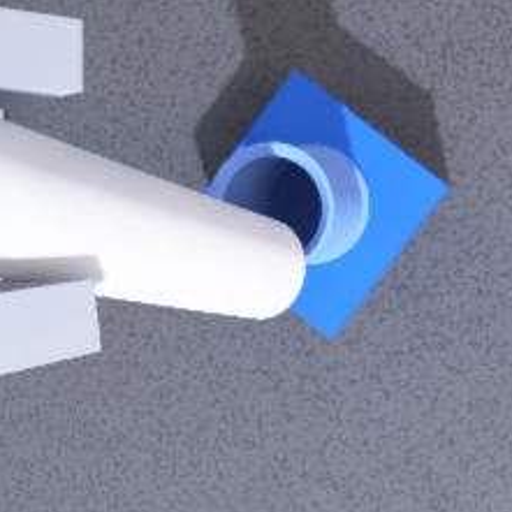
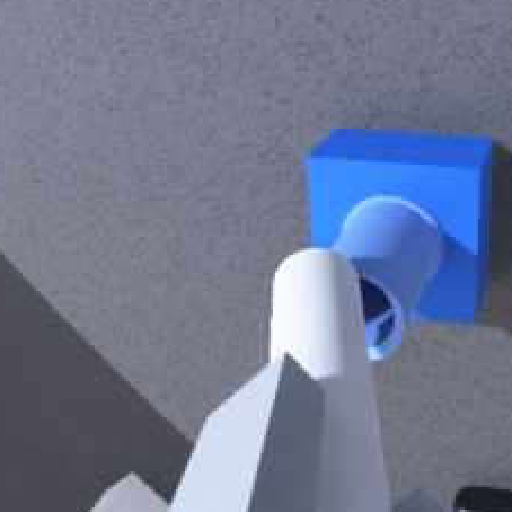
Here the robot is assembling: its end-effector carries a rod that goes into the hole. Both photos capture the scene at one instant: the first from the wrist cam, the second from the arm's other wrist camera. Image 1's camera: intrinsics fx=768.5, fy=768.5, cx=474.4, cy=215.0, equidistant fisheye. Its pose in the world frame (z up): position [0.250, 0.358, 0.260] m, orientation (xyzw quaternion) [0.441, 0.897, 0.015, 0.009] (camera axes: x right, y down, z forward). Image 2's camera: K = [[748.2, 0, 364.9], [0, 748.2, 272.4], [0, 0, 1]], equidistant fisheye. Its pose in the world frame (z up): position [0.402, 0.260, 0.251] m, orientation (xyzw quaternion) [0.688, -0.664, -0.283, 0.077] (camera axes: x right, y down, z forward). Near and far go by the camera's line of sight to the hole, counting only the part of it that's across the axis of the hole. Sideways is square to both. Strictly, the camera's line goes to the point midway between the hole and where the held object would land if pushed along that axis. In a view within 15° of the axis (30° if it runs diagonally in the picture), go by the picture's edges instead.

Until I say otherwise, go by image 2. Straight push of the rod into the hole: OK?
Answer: Not yet. Tilt the rod's back end 18° left and 11° away from the camera, pivoting on its tip. Move the rod 12.8 mm right and 6.1 mm away from the camera. Then slide it straight in.

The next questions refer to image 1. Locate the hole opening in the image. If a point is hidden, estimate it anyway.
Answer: (269, 208)

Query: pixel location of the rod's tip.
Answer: (261, 268)

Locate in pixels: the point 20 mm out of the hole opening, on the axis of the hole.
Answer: (245, 210)

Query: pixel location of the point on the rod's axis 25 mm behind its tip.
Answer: (199, 252)

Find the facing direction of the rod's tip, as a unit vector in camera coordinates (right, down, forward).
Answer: [0.29, 0.19, 0.94]

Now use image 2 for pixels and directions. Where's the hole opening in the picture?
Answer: (350, 316)

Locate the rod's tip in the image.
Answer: (316, 285)

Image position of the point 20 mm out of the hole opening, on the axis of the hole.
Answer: (328, 355)

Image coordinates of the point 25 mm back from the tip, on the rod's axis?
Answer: (318, 336)

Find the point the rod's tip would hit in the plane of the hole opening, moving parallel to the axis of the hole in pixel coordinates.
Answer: (322, 278)

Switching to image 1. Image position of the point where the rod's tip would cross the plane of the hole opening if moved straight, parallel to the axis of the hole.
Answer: (266, 266)

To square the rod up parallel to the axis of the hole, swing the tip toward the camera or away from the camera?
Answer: away
